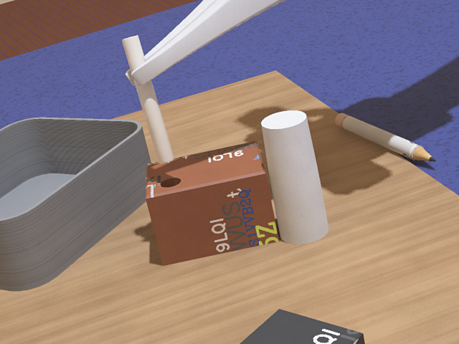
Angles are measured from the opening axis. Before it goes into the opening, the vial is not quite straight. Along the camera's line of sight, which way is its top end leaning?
Away from the camera
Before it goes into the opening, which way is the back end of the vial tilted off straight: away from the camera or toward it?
The back end is tilted 13° away from the camera.
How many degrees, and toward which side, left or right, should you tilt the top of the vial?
3 degrees, right
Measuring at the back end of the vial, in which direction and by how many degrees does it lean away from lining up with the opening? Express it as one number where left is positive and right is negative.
+3°
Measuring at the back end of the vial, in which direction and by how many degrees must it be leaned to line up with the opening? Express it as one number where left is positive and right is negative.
-3°
